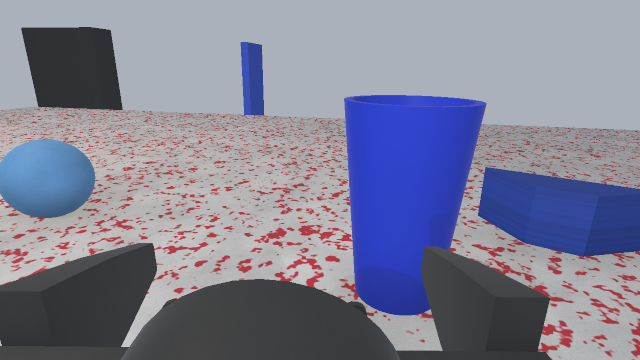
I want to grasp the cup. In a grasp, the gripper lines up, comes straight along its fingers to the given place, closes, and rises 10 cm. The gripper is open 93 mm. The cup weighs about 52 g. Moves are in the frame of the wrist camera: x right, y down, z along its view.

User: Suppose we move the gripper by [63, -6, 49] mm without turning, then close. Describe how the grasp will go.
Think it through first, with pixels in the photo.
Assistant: Open fingertips: [332, 222] and [523, 225]
Their height above the table: 40 mm
Way in: clear.
The fingers overlap it by 20 mm from their tips.
Width at the pads: 47 mm
Once gripped, the pads press on it about 20° from head-on.
Weight: about 52 g
Center of mass: [403, 204]
The pads can hold that.
Answer: It's held firmly, and lifts cleanly.

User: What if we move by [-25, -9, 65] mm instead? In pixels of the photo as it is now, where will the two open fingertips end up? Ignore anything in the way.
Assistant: [164, 214] and [340, 216]

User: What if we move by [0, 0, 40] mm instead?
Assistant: [195, 238] and [397, 240]

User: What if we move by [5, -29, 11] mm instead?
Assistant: [181, 174] and [426, 178]

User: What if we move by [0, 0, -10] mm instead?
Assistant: [141, 263] and [431, 267]

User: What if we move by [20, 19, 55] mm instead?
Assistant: [245, 271] and [430, 273]

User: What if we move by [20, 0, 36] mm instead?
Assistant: [237, 239] and [444, 242]

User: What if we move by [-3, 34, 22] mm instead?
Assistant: [172, 328] and [398, 330]
